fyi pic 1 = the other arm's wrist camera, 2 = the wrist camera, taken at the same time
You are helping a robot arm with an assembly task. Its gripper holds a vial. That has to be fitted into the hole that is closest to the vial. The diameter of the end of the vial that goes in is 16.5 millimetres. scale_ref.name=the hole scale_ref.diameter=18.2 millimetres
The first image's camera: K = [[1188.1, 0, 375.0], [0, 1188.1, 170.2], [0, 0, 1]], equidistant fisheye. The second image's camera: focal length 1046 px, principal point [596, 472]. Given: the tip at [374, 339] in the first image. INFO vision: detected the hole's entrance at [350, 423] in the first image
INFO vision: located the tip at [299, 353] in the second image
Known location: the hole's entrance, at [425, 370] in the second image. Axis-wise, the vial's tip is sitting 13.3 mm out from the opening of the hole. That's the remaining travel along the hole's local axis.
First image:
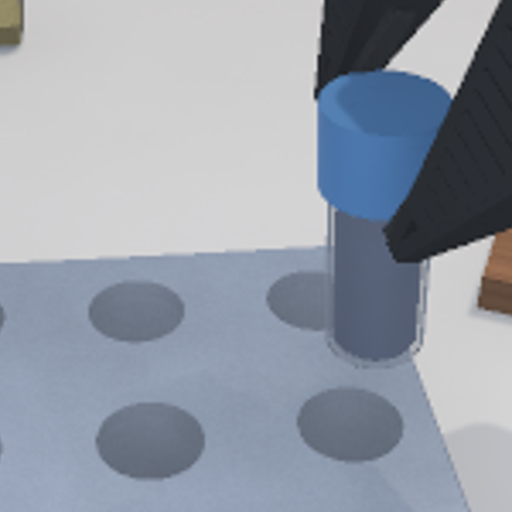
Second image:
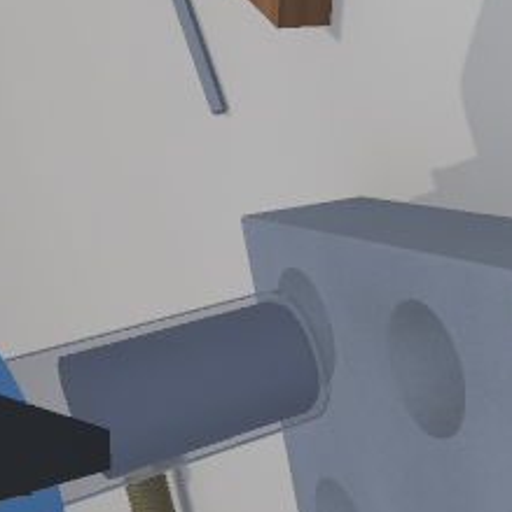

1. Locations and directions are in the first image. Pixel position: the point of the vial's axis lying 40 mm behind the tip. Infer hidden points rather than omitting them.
[384, 134]
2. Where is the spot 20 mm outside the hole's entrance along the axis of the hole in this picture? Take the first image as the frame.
[360, 334]
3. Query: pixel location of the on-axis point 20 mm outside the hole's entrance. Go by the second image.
[275, 412]
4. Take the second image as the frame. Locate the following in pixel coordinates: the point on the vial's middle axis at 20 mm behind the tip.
[134, 403]
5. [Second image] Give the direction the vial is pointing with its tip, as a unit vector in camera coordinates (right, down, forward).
[0.76, -0.34, 0.55]
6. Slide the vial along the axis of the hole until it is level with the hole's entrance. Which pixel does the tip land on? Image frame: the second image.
[395, 329]
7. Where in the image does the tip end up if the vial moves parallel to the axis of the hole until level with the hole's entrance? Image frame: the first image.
[367, 396]
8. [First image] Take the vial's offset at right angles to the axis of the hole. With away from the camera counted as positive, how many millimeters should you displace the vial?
-7 mm
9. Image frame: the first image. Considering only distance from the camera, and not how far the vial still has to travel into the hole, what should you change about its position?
Move it closer to the camera
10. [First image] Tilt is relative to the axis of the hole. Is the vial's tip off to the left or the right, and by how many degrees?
The right, 3°
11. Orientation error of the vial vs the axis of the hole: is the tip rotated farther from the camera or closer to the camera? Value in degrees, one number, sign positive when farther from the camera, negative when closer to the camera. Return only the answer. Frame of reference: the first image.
0
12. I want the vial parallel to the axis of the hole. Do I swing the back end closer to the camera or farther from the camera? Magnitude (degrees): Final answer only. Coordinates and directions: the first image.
0°
